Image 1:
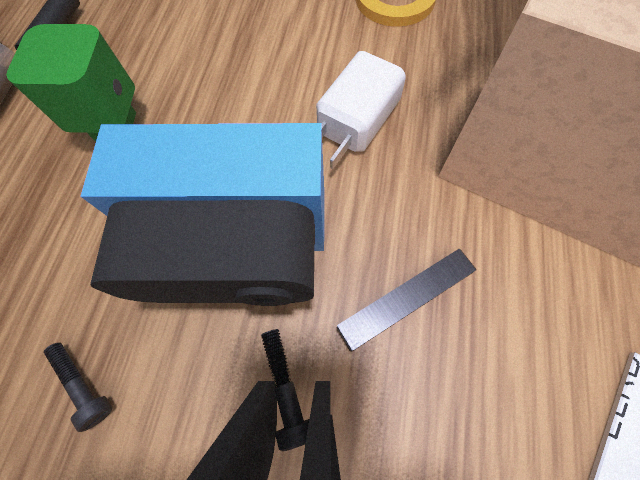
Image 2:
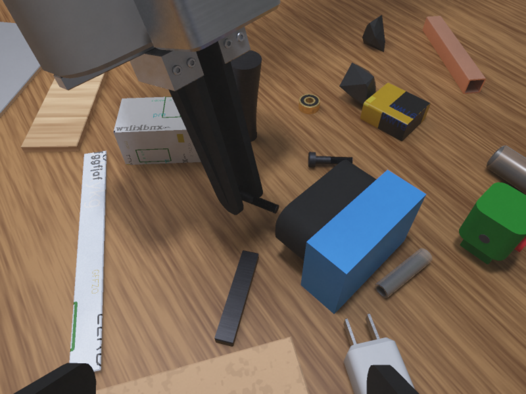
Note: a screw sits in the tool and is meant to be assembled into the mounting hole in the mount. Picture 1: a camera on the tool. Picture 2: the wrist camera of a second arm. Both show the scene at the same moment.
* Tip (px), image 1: (269, 332)
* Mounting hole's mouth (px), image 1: (264, 300)
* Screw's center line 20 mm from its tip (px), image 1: (287, 399)
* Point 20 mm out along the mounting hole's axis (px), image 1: (259, 368)
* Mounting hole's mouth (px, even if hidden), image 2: (290, 213)
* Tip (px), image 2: (277, 209)
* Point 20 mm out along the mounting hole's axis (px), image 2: (266, 195)
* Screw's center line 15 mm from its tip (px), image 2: (255, 200)
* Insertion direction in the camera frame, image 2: [0.70, 0.56, -0.45]
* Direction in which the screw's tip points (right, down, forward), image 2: [0.89, 0.35, -0.29]
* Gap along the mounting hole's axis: 9.2 mm
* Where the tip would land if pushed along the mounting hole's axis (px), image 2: (288, 218)
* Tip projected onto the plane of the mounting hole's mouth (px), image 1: (271, 302)

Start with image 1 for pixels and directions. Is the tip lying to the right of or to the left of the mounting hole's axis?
Right

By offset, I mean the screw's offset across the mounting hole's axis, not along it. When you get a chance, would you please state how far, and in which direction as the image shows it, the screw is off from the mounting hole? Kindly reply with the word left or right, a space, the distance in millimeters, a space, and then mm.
right 2.2 mm

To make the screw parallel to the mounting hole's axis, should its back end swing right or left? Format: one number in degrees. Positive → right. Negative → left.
-18

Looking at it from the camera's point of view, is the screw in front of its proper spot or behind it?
behind

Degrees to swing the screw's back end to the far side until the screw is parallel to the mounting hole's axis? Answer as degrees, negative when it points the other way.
3
